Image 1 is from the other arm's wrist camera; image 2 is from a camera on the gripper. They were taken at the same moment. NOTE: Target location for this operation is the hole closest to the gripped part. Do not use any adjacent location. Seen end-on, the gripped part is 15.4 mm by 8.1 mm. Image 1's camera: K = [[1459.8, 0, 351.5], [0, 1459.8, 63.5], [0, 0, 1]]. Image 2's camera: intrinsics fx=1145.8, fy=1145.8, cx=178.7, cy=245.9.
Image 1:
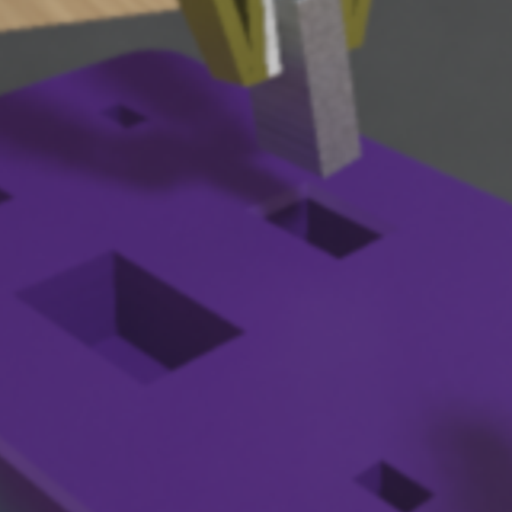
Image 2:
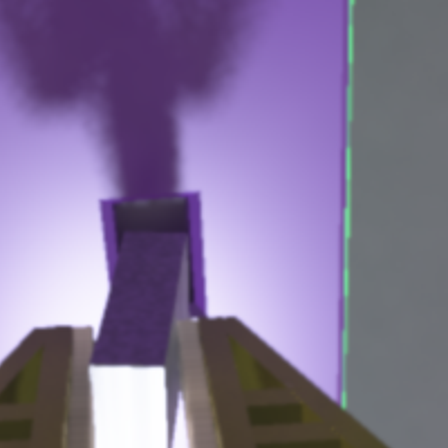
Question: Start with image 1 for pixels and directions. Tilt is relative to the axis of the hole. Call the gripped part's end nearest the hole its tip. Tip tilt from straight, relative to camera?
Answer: 4° away from the camera.
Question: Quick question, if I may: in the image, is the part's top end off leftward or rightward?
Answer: It is off 8° leftward.
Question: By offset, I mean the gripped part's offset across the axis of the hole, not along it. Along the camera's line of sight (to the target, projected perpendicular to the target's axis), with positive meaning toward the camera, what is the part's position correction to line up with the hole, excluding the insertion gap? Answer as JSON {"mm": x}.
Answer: {"mm": 2.3}
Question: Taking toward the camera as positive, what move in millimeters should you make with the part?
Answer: 2.3 mm
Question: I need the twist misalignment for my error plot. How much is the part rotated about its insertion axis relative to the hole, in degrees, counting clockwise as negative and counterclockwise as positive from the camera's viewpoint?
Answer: -2°
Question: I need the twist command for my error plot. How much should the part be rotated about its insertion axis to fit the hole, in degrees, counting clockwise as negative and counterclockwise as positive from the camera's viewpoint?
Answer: 2°
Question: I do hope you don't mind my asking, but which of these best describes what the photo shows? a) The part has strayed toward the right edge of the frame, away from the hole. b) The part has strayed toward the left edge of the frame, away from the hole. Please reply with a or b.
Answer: b
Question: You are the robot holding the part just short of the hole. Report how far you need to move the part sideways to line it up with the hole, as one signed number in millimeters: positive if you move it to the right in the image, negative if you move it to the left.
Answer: +2.3 mm
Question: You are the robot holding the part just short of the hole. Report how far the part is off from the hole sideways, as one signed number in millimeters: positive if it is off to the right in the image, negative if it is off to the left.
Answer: -2.3 mm
